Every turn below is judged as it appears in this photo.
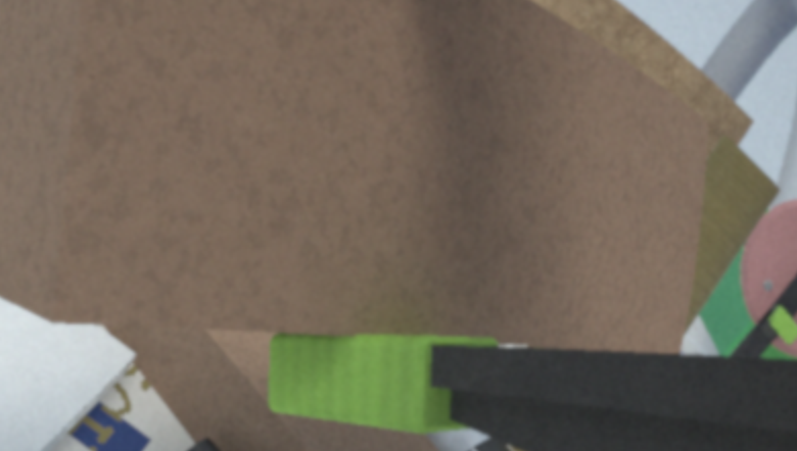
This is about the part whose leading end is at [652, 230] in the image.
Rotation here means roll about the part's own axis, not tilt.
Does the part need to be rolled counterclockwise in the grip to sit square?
yes

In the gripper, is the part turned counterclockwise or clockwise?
clockwise
